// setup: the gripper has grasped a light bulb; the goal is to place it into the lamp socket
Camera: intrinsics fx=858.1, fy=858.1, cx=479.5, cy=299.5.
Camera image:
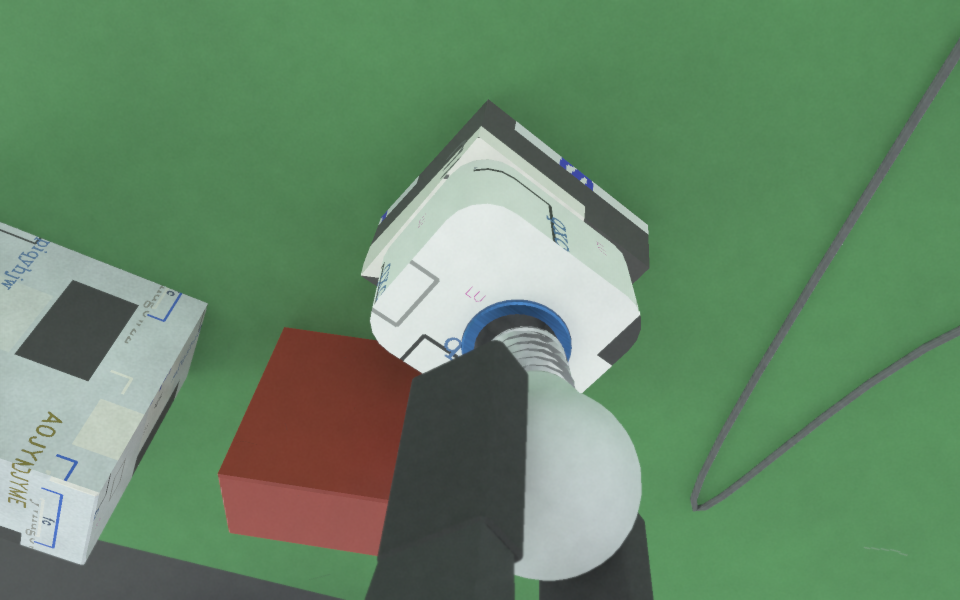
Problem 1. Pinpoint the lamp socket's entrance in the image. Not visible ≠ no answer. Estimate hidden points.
[516, 349]
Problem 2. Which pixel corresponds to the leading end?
[523, 362]
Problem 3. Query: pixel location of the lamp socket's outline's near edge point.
[514, 314]
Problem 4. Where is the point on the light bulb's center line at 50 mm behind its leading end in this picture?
[557, 546]
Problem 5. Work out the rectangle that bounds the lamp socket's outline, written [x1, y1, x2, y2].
[474, 314, 558, 383]
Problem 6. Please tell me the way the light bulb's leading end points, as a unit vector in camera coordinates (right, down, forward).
[-0.05, -0.45, 0.89]
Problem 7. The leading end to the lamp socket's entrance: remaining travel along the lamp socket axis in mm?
9.9 mm
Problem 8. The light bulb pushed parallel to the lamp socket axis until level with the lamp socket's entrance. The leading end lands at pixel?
[521, 333]
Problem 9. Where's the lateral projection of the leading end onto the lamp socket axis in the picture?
[517, 379]
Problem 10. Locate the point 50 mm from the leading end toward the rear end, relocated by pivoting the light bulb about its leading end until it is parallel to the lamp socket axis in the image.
[534, 568]
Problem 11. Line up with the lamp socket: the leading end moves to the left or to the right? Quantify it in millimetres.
left, 1.2 mm
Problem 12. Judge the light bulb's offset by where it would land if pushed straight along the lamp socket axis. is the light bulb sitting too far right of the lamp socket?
yes
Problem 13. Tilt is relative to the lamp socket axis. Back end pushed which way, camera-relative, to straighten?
Away from the camera.
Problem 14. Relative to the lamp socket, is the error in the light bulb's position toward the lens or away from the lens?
Toward the lens
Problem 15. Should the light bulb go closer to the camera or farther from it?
Farther
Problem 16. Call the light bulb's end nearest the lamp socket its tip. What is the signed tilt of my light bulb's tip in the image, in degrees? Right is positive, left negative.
-4°
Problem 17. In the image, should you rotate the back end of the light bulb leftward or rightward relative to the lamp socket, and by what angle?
Leftward, 4°
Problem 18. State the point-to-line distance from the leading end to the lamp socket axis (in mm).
4.1 mm
